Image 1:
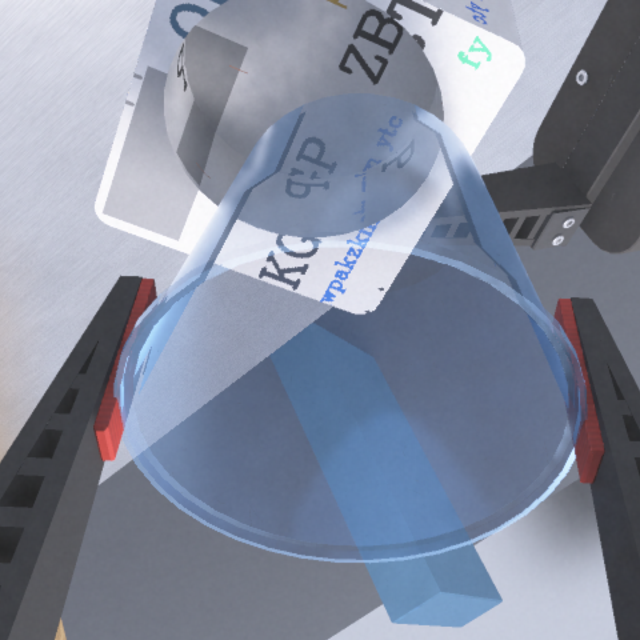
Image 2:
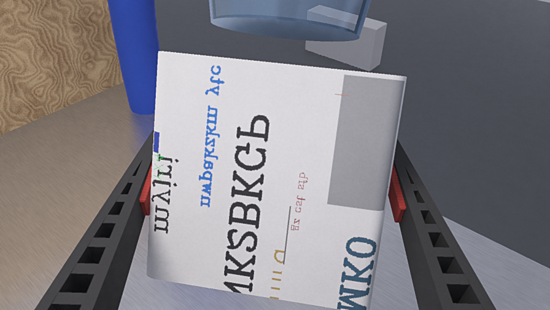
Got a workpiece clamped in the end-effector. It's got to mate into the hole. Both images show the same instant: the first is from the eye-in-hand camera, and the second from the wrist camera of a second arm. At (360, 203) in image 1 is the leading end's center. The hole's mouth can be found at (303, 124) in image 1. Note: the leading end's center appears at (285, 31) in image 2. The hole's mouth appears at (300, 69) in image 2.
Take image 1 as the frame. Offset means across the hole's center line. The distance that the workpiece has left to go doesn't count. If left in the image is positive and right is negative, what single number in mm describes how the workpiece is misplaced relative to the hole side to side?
-13.4 mm
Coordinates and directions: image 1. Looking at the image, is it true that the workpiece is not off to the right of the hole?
No
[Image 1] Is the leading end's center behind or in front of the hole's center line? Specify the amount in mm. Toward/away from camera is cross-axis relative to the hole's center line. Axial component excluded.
10.5 mm behind
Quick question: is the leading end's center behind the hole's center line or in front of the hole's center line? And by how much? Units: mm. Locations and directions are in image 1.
10.5 mm behind
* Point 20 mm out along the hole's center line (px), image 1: (296, 175)
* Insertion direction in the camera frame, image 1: [0.03, -0.67, 0.74]
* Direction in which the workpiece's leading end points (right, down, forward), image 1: [0.03, -0.67, 0.74]
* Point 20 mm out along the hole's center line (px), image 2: (307, 14)
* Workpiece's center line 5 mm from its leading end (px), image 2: (286, 15)
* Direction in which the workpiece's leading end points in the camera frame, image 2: [-0.11, 0.98, 0.18]
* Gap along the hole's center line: 11.6 mm
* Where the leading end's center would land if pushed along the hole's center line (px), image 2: (281, 65)
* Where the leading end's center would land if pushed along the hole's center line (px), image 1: (361, 173)
